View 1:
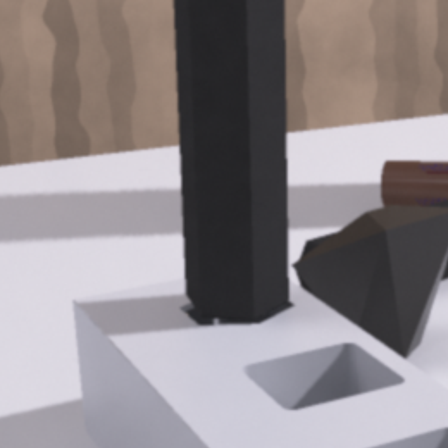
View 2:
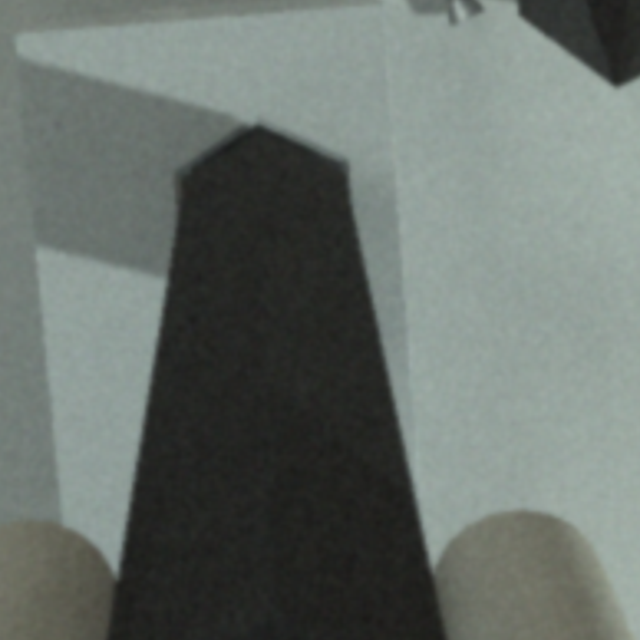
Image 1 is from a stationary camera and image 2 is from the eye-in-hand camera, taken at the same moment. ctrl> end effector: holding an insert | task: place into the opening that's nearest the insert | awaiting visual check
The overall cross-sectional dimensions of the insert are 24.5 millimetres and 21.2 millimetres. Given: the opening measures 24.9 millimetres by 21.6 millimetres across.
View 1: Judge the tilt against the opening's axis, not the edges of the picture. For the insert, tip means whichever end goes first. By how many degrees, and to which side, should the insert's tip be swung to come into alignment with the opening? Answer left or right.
2 degrees, right
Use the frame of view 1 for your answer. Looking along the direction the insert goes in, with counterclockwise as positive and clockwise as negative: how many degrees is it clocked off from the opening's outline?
-3°
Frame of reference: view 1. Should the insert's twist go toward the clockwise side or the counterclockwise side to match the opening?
counterclockwise
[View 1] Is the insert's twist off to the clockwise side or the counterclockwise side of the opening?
clockwise
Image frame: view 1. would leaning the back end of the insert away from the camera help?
yes
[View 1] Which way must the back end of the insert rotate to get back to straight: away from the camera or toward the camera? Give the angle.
Away from the camera, 6°
